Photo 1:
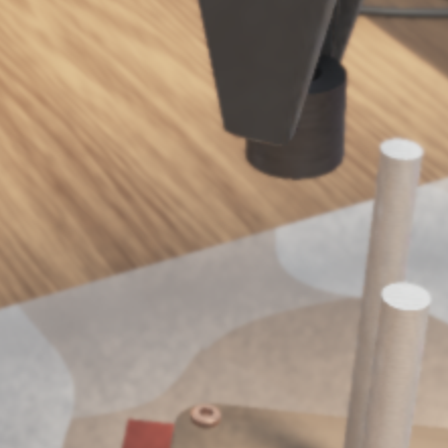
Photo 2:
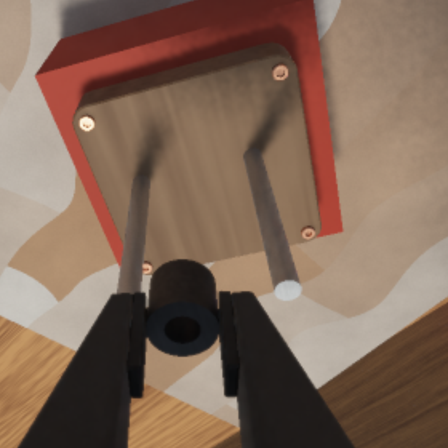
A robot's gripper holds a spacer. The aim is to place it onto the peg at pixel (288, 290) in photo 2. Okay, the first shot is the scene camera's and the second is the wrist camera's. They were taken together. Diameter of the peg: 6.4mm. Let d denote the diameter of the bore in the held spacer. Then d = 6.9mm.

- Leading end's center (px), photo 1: [294, 156]
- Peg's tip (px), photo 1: [401, 149]
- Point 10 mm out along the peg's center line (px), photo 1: [409, 90]
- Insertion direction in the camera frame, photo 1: [-0.04, 0.88, 0.47]
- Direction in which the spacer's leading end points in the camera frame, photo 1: [0.02, 0.88, 0.47]
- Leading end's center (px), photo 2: [182, 284]
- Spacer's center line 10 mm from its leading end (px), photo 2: [182, 318]
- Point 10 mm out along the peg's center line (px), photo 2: [296, 323]
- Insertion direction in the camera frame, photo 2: [0.00, -0.54, 0.84]
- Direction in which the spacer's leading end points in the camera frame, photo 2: [0.01, -0.49, 0.87]
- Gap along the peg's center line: 8.8 mm
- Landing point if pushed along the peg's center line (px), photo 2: [182, 257]
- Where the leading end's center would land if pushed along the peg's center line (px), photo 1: [289, 210]

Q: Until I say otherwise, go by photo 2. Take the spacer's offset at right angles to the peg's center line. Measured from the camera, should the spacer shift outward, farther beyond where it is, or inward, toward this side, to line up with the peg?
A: Outward

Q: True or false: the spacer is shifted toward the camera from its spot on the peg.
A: True

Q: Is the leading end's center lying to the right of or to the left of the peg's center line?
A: Left

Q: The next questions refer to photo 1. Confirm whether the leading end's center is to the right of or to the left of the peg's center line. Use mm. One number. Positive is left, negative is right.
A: 15.2

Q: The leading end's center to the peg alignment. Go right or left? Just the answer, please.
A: Right
